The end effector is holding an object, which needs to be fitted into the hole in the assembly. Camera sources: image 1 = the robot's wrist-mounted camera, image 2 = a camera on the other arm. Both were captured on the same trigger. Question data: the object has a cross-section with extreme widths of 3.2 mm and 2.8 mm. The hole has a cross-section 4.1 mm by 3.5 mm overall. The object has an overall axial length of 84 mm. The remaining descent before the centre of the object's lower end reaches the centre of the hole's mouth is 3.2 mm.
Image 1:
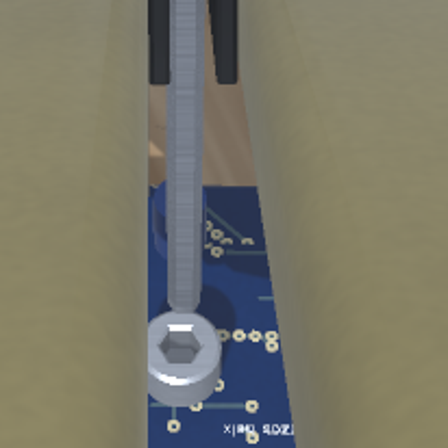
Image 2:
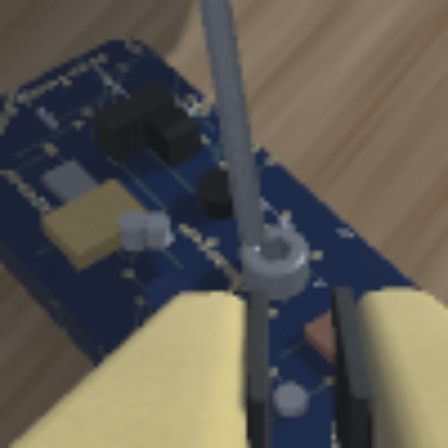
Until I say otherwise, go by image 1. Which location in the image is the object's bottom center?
(183, 302)
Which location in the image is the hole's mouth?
(180, 344)
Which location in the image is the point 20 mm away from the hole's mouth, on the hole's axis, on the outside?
(180, 228)
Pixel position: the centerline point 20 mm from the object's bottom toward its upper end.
(184, 167)
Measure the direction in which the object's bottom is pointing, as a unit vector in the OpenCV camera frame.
[0.01, 0.77, 0.63]
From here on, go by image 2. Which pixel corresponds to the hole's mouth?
(273, 248)
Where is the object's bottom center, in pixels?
(253, 238)
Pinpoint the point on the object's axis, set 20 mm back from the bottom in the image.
(233, 118)
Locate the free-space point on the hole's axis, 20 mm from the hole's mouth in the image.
(268, 123)
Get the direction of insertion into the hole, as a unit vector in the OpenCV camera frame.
[0.03, 0.65, 0.76]
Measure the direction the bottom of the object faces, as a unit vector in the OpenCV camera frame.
[0.10, 0.61, 0.79]
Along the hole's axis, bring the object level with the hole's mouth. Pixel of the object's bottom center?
(254, 257)
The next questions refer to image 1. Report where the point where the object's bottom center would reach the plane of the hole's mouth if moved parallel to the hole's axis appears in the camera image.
(183, 320)
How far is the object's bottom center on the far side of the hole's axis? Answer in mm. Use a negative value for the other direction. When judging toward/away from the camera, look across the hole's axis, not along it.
+3
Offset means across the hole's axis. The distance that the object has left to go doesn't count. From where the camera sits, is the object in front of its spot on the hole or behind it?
behind
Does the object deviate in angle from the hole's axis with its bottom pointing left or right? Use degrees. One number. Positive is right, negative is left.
0
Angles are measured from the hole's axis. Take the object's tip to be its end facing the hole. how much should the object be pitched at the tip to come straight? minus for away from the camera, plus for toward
-5°
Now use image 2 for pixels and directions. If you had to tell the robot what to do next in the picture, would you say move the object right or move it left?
I'd say move it right.
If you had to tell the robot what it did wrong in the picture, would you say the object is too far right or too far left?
I'd say it's too far left.
